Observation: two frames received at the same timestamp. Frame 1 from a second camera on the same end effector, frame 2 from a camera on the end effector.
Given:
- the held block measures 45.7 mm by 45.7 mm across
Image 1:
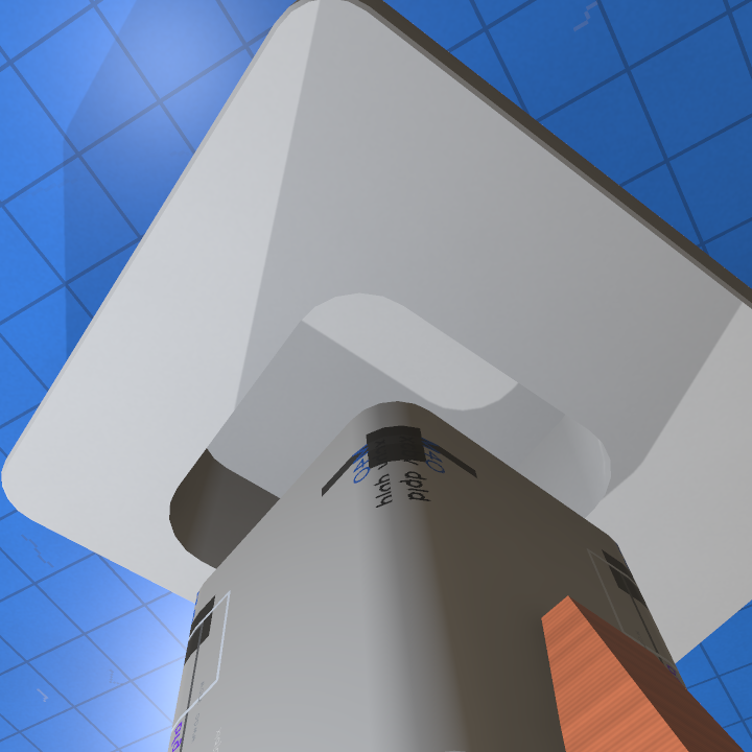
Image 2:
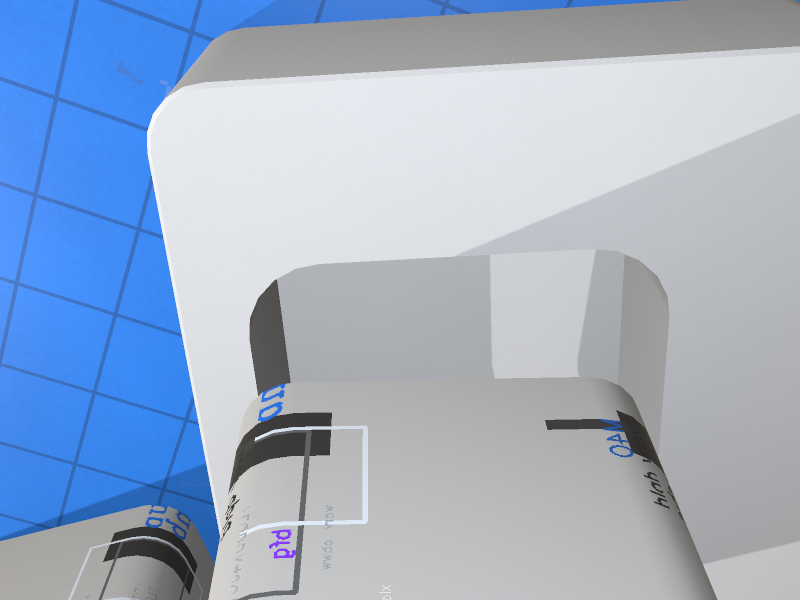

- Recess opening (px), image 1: [387, 498]
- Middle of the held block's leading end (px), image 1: [409, 584]
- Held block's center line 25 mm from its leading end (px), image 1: [429, 737]
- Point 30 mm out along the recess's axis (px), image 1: [390, 653]
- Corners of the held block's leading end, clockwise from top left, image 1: [386, 379], [641, 557], [426, 743], [175, 611]
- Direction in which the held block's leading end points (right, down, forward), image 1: [-0.06, -0.46, 0.89]
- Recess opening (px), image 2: [462, 436]
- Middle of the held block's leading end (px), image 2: [438, 530]
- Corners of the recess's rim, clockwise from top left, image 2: [238, 268], [675, 244], [649, 576], [288, 592]
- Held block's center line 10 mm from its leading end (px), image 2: [443, 592]
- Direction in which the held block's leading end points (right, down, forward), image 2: [-0.03, -0.50, 0.87]
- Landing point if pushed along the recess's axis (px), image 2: [435, 476]
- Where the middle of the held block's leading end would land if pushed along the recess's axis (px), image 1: [406, 535]
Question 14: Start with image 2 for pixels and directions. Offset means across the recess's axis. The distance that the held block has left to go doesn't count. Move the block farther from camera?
No
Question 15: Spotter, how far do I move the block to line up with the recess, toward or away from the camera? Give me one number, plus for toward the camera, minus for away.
+6 mm
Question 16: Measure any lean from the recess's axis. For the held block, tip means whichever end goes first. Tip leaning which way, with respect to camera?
Toward the camera.
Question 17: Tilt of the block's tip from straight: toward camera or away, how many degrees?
Toward, 3°
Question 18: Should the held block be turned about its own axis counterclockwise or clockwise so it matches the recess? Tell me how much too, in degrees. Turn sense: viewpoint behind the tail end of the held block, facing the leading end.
Counterclockwise, 3 degrees
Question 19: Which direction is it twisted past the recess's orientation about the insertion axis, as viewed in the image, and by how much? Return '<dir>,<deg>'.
clockwise,3
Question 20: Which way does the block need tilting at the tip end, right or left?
Right
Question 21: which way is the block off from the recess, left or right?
left
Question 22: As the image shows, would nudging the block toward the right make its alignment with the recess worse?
No
